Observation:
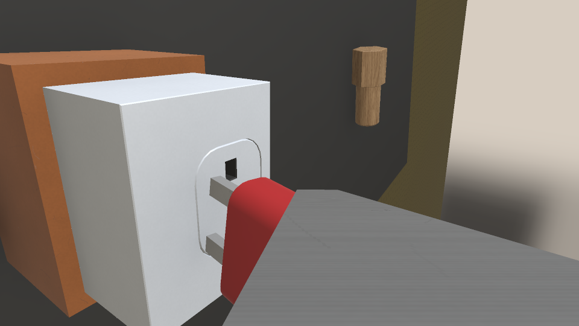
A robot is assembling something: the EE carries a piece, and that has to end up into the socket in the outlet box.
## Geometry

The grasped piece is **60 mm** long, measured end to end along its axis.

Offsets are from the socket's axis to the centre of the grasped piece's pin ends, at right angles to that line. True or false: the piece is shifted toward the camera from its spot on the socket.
True
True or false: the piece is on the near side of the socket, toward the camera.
True
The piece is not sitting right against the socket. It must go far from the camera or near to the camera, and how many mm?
Far from the camera, by 10 mm.
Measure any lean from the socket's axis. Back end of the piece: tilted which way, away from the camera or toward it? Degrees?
Toward the camera, 4°
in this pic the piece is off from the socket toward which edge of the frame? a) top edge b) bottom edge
b
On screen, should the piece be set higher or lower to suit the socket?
higher
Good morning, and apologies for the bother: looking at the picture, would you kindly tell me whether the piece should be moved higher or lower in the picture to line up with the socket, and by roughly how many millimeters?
Higher, by 8 mm
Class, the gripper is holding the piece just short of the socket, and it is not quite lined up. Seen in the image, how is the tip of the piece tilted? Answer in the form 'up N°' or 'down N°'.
up 9°
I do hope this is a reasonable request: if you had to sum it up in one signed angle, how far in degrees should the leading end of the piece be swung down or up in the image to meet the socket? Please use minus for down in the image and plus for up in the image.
-9°
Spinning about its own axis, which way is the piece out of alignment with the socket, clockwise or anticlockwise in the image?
It's out clockwise.
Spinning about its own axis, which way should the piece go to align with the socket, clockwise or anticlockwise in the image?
It should go anticlockwise.
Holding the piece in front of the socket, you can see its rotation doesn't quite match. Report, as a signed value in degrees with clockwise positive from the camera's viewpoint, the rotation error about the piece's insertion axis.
+4 degrees
